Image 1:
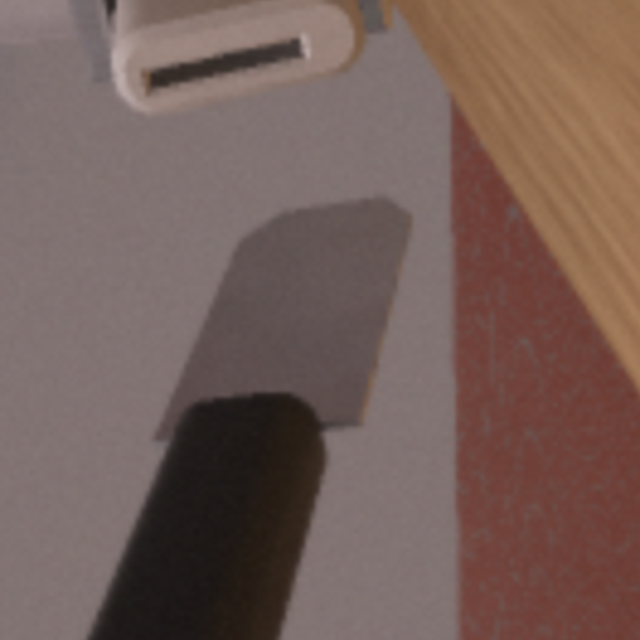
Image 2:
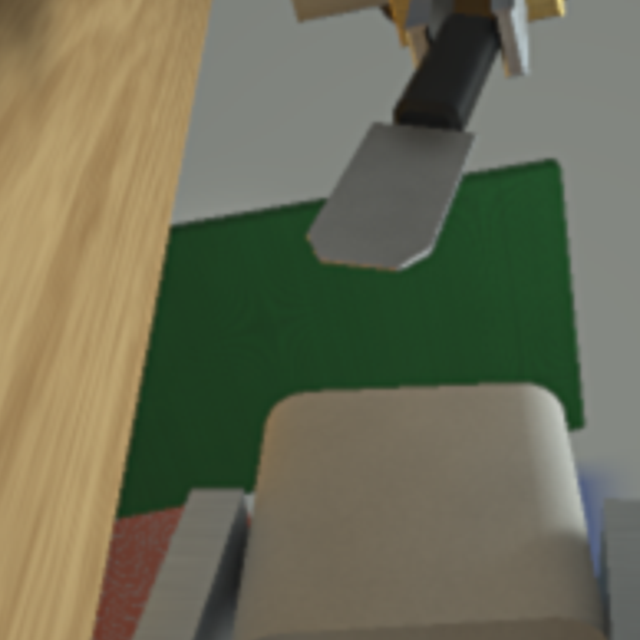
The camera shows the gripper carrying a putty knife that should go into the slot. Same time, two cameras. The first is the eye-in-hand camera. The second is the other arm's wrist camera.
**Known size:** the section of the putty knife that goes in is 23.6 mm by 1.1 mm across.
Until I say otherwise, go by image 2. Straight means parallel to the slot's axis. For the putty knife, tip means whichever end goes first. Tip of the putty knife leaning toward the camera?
No

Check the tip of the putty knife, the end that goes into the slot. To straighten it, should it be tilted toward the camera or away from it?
Toward the camera

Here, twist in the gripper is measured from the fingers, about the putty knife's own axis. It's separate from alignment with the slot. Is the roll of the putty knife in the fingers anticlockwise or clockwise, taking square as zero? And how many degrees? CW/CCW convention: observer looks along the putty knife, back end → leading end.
14 degrees anticlockwise

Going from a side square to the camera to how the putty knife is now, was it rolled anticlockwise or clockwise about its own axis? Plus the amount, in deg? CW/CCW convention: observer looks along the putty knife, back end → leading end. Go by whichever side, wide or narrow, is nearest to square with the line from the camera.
24 degrees clockwise

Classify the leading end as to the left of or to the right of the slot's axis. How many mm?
12 mm left

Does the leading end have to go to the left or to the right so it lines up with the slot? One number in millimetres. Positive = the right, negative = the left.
+12

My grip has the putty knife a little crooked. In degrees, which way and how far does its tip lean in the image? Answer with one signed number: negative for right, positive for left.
13°

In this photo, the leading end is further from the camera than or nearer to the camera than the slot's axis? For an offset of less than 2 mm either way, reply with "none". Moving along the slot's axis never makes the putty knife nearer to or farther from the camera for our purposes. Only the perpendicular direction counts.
Further

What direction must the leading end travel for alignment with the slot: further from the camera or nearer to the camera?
Nearer
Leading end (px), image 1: (333, 205)
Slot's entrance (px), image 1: (225, 65)
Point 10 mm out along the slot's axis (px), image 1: (228, 88)
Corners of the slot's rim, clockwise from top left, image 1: (146, 73), (301, 39), (305, 58), (151, 92)
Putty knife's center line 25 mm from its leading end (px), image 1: (304, 291)
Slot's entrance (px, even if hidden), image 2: (434, 426)
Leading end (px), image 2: (358, 264)
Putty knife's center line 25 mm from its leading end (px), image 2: (390, 199)
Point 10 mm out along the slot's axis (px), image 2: (432, 386)
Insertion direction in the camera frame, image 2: [0.09, 0.58, -0.81]
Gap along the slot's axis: 53 mm
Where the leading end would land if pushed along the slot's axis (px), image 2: (347, 446)
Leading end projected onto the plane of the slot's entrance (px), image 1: (304, 66)

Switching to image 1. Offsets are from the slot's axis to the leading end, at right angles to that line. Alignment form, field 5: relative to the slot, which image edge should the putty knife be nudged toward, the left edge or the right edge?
Left edge

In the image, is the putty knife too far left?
No
